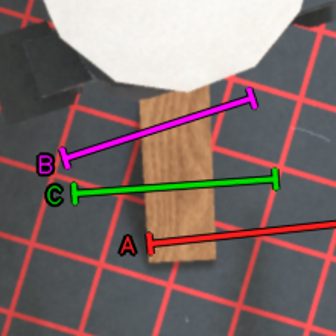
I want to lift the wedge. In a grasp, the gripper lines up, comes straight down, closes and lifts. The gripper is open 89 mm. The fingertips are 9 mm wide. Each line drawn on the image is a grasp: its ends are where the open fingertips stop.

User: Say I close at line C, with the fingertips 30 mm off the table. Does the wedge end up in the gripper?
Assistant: No
